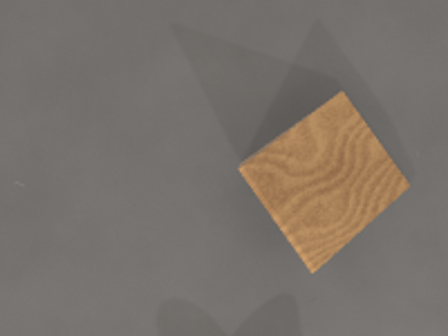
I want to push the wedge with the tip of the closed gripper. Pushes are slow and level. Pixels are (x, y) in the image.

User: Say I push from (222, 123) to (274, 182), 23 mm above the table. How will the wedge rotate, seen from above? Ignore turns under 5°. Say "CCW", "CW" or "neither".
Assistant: CCW
